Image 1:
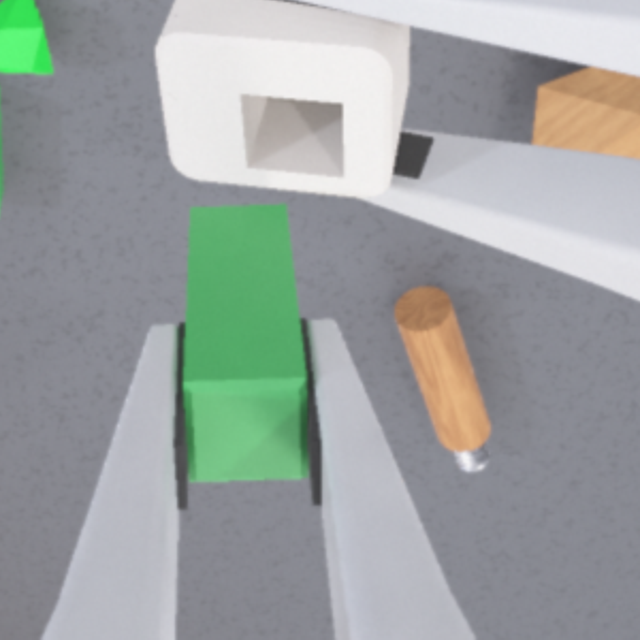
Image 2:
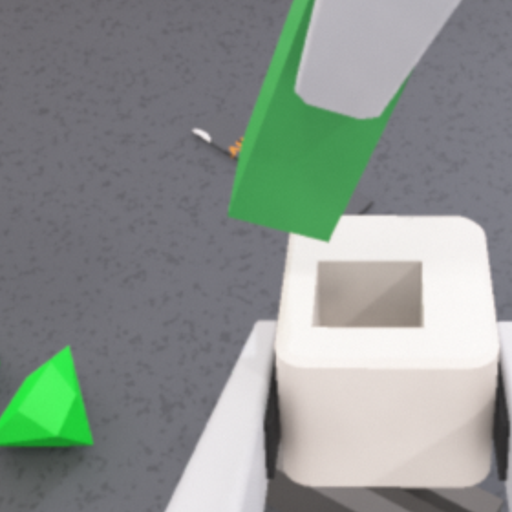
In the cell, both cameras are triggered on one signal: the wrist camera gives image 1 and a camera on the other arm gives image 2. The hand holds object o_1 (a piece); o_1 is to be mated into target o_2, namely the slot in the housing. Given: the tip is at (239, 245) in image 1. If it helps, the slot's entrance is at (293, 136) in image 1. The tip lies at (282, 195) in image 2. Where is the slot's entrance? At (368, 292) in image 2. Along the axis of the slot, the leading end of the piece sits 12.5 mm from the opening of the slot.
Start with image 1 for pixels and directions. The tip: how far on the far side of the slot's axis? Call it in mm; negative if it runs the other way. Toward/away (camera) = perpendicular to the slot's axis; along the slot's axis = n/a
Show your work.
Image 1: tip at (239, 245), slot at (293, 136)
Image 2: tip at (282, 195), slot at (368, 292)
Let g be the gap along the axis, d the offset away from image 1's camera, and s the offset to the right in image 1
s ≈ -3.4 mm
In image 1 it looks 18.7 mm out along the axis: 0.7 g + 0.72 d + 0.01 s = 18.7
In image 2 it looks -12.5 mm across the axis (right is positive): -0.96 d - 0.26 s = -12.5
Solving: g = 12.4 mm, d = 13.9 mm
Answer: 13.9
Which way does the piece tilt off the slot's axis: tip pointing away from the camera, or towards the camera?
away
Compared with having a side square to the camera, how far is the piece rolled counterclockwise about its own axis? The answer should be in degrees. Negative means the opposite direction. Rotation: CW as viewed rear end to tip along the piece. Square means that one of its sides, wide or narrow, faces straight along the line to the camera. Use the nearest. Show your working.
Across its tip, its midline runs from (198, 246) to (280, 243)
Square to the camera, that would run from (198, 246) to (280, 243)
So it's rolled about 0°
Answer: 0
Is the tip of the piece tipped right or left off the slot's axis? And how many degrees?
left, 9°
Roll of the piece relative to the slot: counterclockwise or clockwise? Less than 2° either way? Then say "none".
none
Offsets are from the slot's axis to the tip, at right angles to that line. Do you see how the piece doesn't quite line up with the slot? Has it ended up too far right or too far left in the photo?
It's ended up too far left.
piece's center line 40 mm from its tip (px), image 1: (245, 393)
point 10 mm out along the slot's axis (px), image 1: (280, 181)
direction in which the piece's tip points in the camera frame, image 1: [0.01, -0.38, 0.92]
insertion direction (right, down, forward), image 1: [0.24, -0.66, 0.71]
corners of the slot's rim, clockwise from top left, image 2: (317, 260), (421, 260), (424, 328), (311, 327)
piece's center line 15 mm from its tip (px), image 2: (311, 126)
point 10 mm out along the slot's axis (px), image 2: (368, 236)
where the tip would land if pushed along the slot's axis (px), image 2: (286, 265)
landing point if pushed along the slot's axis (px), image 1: (255, 189)
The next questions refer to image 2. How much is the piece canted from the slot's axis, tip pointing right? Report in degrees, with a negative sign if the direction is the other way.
-18
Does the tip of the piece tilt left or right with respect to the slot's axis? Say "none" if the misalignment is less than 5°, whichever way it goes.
left
